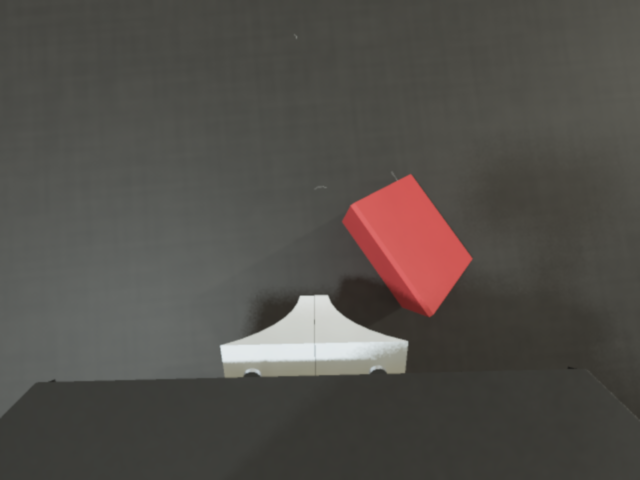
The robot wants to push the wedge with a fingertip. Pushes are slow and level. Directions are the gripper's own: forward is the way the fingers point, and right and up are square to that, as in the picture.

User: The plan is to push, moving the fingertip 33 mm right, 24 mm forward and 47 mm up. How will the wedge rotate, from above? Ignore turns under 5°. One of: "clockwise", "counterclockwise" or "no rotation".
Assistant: clockwise

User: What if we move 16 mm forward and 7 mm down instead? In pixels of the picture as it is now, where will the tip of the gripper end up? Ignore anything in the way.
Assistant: (314, 304)
